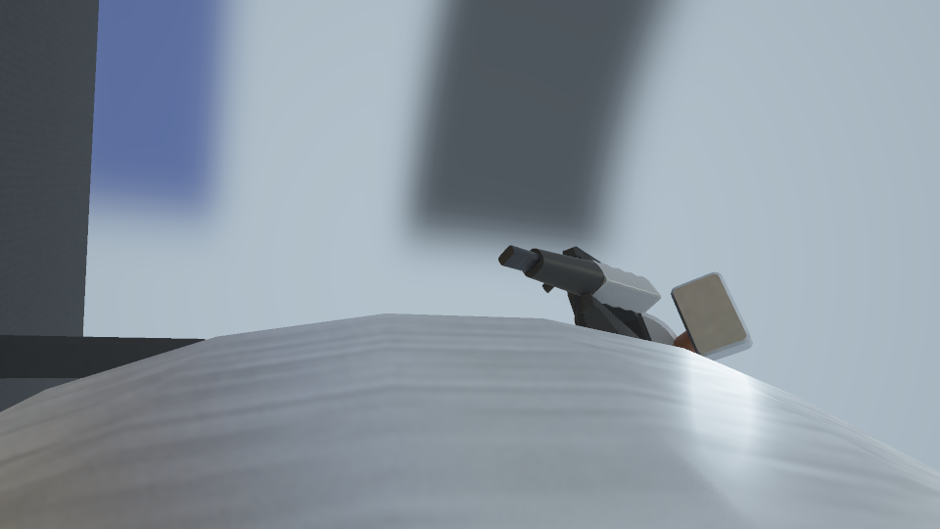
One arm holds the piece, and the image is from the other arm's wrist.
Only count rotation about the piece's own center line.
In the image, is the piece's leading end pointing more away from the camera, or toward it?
Toward
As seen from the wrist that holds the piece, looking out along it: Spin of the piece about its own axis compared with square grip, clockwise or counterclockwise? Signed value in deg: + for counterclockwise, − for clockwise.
-16
